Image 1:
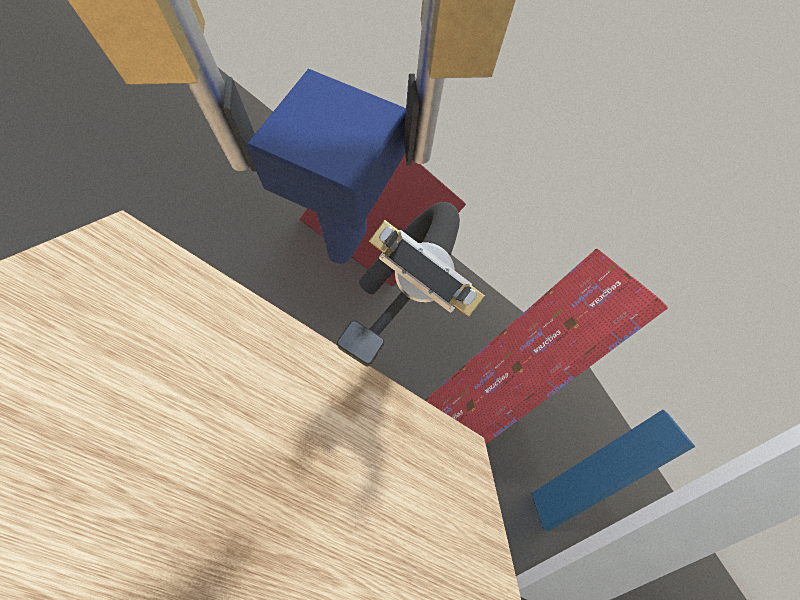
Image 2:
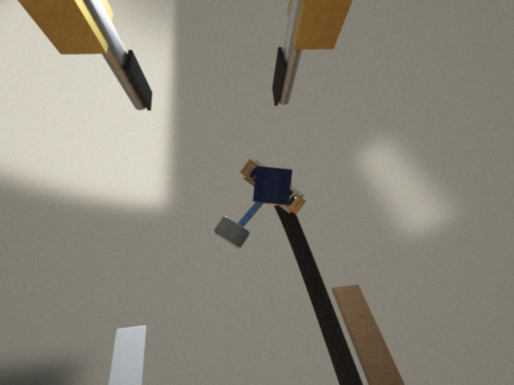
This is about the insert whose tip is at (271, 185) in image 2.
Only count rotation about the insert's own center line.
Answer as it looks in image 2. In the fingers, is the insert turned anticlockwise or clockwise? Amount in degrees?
31° anticlockwise
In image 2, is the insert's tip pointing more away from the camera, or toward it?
toward
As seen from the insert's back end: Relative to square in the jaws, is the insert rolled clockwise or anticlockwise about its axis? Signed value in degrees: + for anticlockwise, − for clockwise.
-31
